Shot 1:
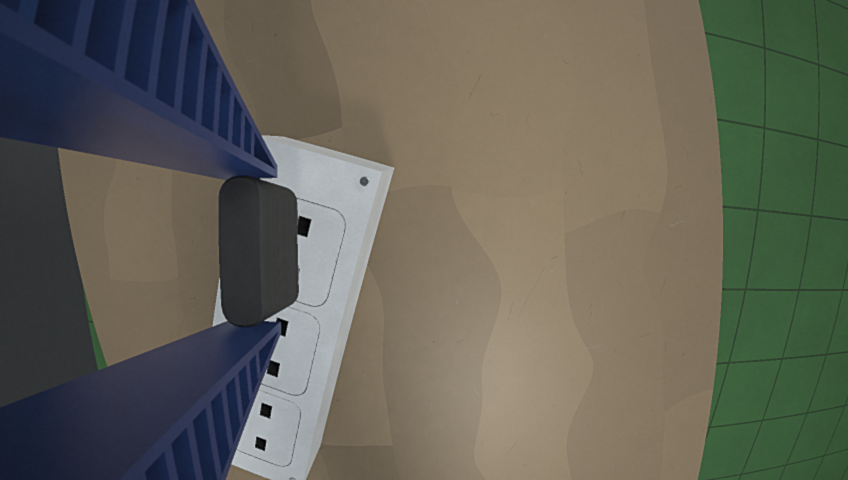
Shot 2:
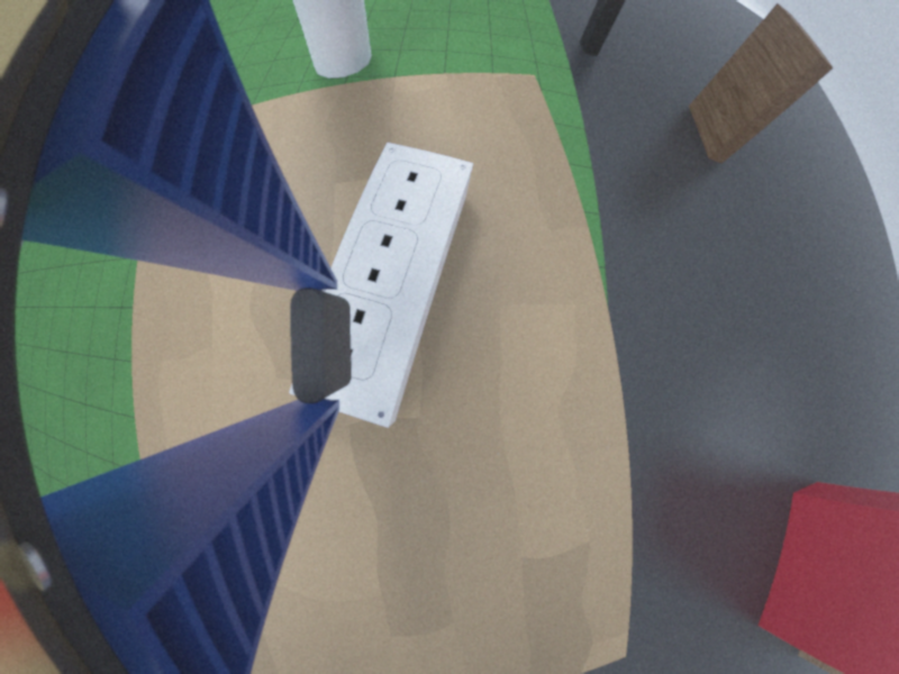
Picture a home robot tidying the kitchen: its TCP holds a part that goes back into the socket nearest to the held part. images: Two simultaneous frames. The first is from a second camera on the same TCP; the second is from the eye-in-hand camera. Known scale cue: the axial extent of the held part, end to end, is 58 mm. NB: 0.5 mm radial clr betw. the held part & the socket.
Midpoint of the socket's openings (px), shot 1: (297, 251)
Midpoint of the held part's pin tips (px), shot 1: (293, 245)
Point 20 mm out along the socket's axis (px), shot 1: (280, 262)
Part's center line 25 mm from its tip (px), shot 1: (274, 247)
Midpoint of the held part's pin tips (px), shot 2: (348, 341)
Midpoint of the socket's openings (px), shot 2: (352, 335)
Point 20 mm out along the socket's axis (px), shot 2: (344, 329)
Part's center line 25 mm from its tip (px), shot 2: (333, 342)
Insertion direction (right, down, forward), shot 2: [-0.06, 0.15, 0.99]
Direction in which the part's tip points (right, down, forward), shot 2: [-0.01, -0.02, 1.00]
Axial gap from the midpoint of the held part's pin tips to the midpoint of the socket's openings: 6.6 mm
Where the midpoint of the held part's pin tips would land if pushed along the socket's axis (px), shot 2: (350, 342)
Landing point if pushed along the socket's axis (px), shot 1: (298, 242)
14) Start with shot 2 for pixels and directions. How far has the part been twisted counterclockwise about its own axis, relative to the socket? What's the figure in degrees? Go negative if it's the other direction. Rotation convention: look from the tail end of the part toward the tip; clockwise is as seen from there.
+17
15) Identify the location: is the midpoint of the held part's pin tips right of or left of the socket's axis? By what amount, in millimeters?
Left, 1.0 mm
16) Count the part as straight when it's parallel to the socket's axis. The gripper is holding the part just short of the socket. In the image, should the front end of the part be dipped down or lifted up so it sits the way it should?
down
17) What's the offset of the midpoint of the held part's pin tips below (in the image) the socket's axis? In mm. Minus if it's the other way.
+4.0
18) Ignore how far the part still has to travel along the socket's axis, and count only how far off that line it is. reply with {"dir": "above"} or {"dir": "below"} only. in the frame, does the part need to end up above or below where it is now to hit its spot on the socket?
{"dir": "above"}
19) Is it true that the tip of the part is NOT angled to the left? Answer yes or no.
yes
